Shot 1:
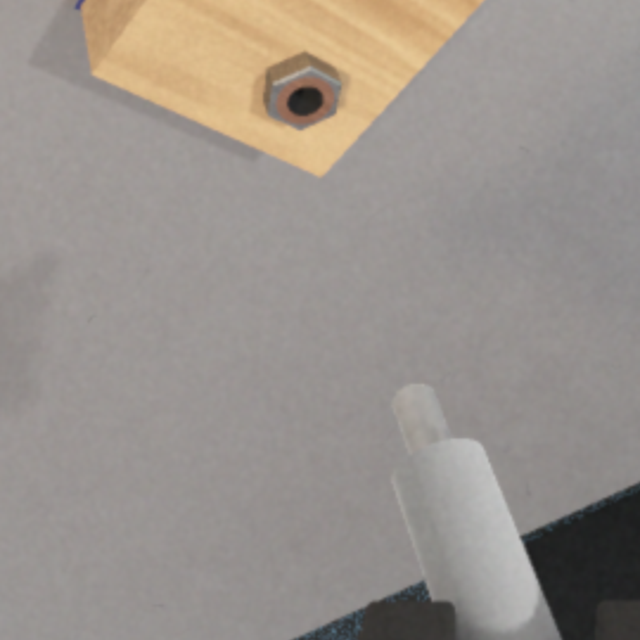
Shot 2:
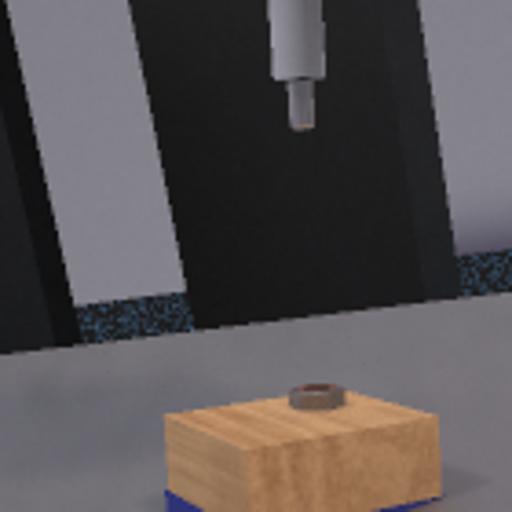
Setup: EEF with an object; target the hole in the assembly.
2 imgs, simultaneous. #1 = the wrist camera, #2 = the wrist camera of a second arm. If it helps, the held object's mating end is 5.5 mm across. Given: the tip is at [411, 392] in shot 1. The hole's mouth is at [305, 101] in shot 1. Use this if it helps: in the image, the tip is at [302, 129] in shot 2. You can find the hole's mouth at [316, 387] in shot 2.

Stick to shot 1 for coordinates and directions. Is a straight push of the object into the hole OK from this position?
Yes. It's lined up and straight, so push it straight in.
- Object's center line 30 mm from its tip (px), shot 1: [493, 615]
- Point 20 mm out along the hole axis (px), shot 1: [336, 185]
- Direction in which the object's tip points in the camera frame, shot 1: [-0.32, -0.73, 0.60]
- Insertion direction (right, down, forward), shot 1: [-0.31, -0.73, 0.60]
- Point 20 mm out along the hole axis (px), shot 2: [312, 300]
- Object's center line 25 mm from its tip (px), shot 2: [295, 12]
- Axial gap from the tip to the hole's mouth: 58.1 mm
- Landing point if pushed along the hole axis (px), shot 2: [317, 387]
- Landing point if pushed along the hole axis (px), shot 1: [305, 102]
